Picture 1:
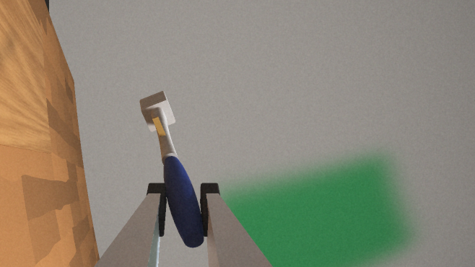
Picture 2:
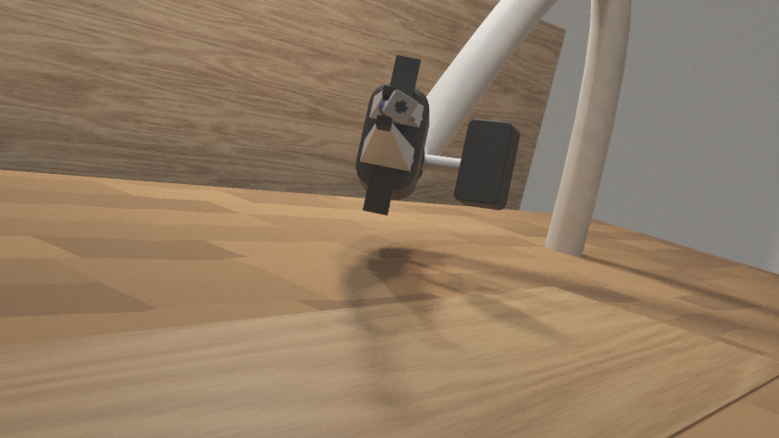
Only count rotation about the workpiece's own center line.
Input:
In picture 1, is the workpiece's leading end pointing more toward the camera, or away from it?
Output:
Away

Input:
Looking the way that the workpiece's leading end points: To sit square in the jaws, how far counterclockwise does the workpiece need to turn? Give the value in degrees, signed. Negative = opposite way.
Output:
-18
